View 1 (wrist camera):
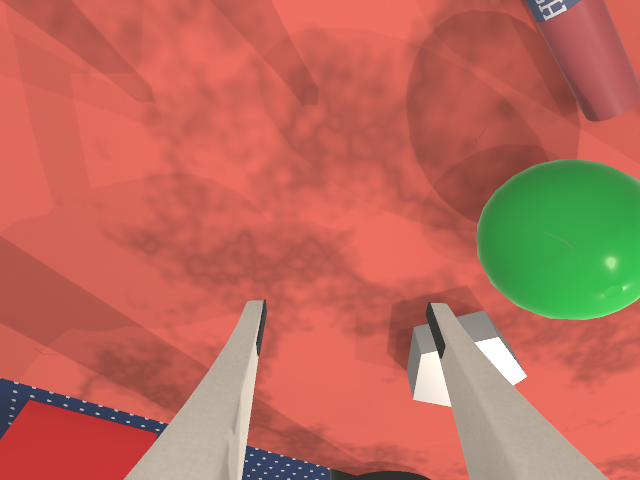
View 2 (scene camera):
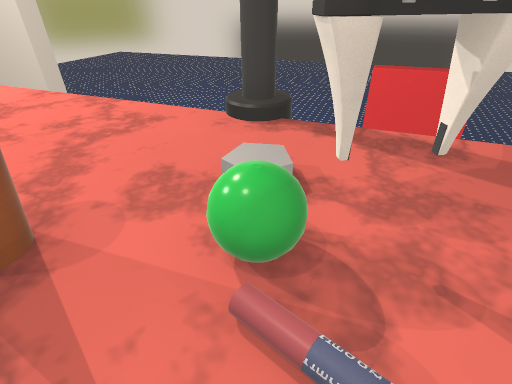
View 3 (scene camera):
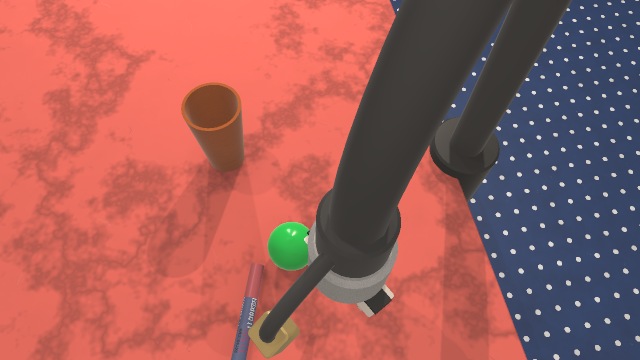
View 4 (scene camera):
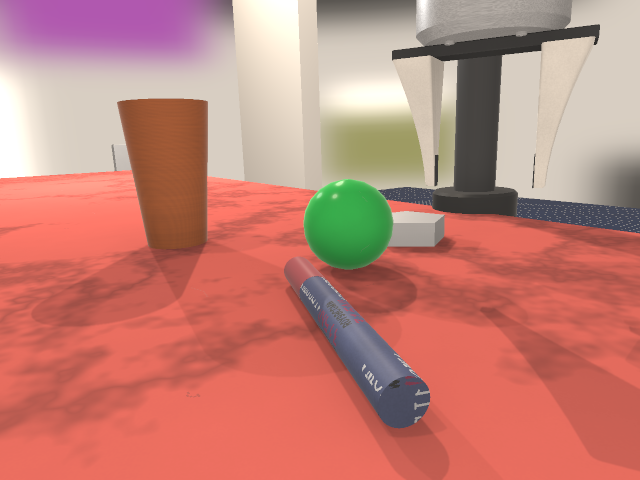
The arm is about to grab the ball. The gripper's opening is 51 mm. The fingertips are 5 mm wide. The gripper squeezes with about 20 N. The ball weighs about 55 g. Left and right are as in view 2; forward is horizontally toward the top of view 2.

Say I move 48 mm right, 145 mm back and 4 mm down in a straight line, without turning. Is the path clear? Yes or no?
Yes
